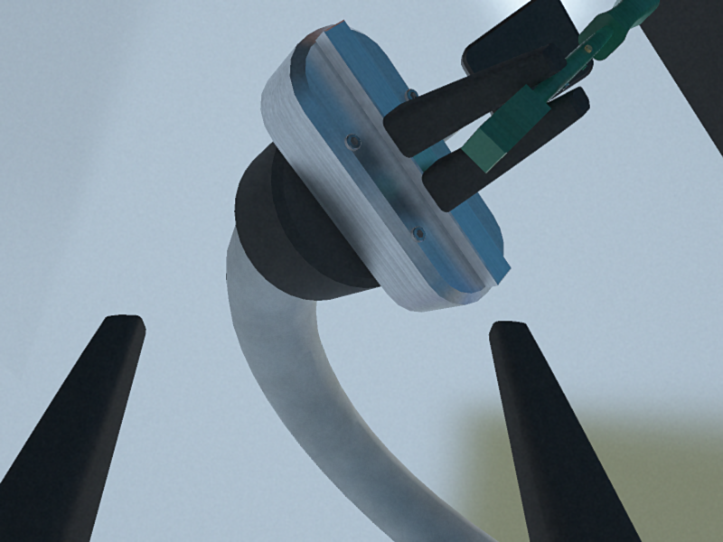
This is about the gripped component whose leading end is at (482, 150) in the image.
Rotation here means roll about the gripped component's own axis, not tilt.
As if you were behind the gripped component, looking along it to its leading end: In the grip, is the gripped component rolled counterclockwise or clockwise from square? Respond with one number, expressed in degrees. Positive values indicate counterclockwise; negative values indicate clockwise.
-15.9
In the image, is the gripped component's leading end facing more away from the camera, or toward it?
Toward
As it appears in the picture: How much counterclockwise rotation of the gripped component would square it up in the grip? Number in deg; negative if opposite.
-15.9
